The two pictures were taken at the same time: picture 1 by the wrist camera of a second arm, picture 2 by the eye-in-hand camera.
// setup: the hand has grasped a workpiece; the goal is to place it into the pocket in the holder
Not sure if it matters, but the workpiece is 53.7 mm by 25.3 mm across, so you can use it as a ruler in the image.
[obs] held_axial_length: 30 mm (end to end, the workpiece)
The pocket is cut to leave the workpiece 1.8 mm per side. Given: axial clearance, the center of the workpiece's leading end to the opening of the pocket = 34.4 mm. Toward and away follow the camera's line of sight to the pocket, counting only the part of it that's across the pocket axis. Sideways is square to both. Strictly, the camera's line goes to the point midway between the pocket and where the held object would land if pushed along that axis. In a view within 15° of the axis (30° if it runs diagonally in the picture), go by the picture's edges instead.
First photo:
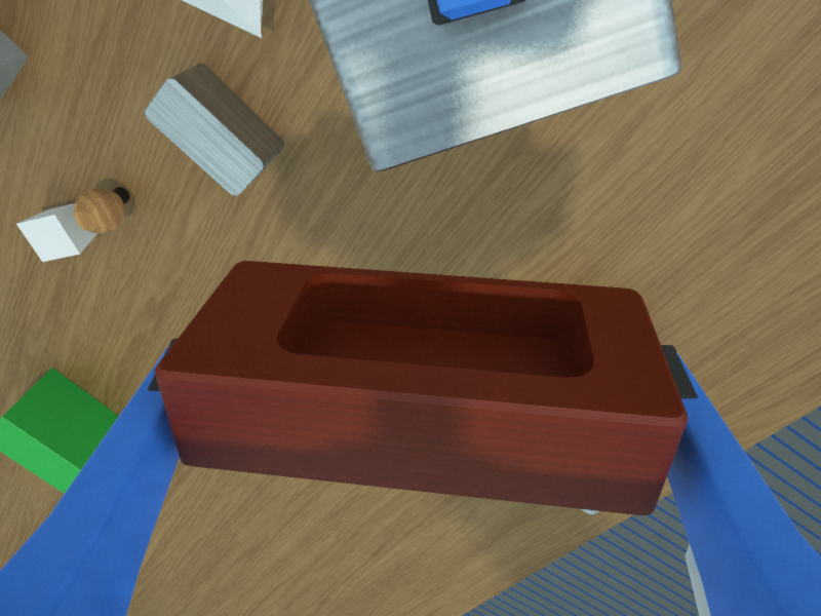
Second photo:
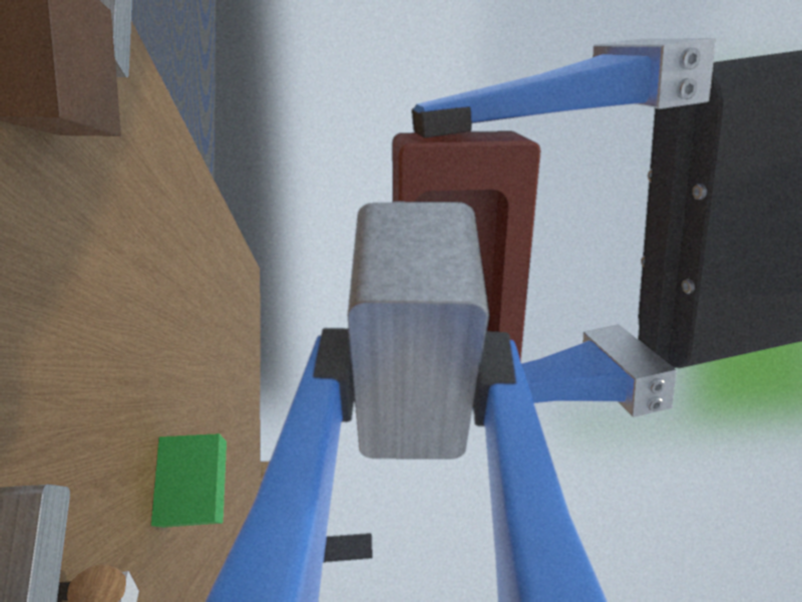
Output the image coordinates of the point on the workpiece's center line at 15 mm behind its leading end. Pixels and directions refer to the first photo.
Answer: (493, 30)
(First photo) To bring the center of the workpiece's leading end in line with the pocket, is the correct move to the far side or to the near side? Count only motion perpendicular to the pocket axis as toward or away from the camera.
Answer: Near side
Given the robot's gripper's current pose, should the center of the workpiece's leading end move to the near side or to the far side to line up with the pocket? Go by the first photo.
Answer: Near side
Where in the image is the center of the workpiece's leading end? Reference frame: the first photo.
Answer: (515, 115)
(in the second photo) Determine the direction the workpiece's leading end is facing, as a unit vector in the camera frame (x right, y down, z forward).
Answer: [0.01, -0.71, 0.71]
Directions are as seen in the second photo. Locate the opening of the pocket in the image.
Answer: (457, 281)
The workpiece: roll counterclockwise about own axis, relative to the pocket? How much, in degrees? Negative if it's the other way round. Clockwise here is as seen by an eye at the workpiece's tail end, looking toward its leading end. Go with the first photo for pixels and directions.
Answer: 1
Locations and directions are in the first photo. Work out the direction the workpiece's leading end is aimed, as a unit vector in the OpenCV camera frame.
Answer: [0.33, 0.86, 0.39]
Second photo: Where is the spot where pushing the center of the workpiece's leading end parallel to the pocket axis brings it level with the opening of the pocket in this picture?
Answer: (398, 247)
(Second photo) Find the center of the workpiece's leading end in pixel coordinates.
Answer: (413, 293)
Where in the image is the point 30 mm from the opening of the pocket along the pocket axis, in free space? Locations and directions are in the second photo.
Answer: (480, 325)
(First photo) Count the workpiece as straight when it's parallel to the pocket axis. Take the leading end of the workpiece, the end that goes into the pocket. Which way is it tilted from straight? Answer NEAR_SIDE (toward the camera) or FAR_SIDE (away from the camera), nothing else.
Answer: NEAR_SIDE
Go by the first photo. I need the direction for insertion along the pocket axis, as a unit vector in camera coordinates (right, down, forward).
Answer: [-0.01, 0.84, 0.55]
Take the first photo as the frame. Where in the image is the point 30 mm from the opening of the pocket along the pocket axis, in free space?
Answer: (442, 169)
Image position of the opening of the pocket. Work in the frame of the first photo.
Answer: (436, 318)
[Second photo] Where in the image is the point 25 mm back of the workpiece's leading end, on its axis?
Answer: (414, 375)
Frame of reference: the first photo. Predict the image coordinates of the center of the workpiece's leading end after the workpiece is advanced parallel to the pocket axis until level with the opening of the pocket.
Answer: (498, 276)
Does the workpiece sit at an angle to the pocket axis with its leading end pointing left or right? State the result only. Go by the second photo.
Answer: Right
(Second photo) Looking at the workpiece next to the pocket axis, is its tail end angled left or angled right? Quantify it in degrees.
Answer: Left, 14°
